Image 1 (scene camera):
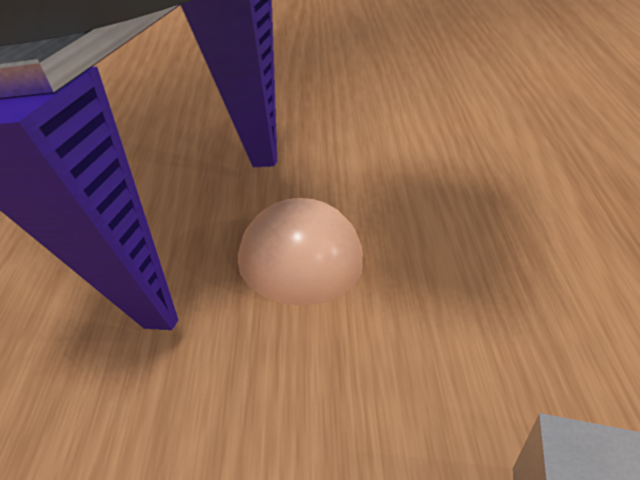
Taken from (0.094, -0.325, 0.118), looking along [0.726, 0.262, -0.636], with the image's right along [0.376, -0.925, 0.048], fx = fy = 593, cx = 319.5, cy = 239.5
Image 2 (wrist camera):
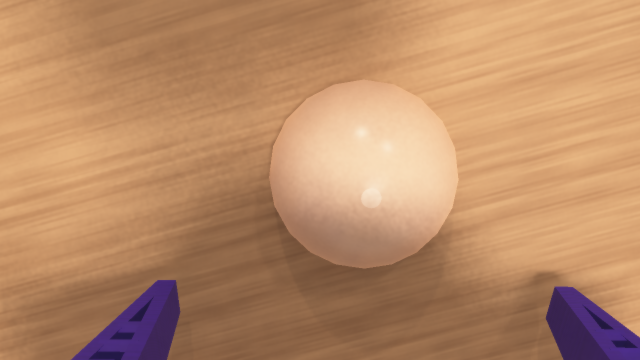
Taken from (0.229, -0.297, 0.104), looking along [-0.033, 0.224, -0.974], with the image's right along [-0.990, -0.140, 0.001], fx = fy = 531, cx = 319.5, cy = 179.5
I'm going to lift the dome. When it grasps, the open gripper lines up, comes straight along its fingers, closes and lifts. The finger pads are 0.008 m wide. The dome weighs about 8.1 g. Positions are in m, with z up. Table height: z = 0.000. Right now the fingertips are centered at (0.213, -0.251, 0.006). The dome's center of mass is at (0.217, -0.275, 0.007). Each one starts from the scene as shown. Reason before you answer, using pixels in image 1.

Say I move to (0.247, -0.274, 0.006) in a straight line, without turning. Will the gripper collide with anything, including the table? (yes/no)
Path of the gripper's tip: (221, 231) to (334, 193)
Height above the table: 0.006 m to 0.006 m
After 0.029 m, a finger hits the dome at (279, 280).
Answer: yes

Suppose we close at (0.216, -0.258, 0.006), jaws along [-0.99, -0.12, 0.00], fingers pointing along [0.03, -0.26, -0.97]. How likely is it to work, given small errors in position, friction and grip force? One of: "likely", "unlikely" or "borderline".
Open fingertips: (193, 321) and (284, 168)
Their height above the table: 0.006 m
Way in: clear.
The fingers overlap it by 0.005 m from their tips.
They meet a corner or a slope.
That's too steep for friction to hold.
Answer: unlikely
